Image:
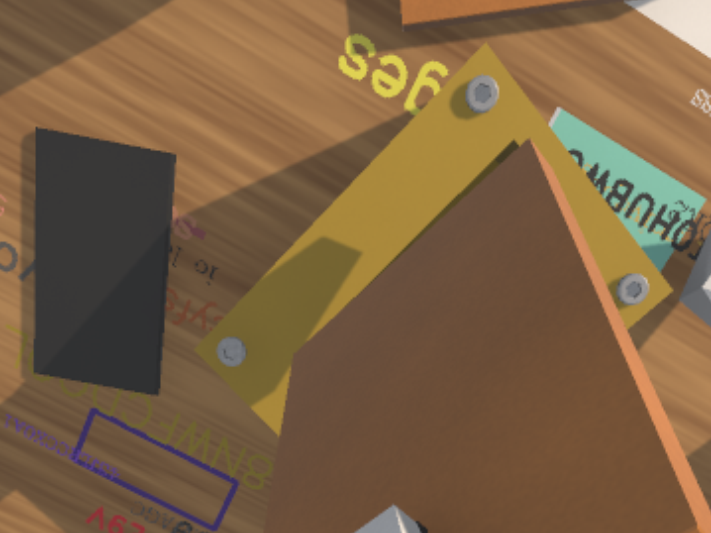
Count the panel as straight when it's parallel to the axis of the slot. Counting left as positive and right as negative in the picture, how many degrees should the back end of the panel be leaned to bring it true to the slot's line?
2°

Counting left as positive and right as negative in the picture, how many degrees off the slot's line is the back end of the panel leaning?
-2°

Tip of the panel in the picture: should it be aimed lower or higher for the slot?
lower

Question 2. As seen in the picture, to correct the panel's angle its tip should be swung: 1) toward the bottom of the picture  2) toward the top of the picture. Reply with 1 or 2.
1

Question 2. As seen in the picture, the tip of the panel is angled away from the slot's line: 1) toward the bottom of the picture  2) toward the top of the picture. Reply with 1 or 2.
2
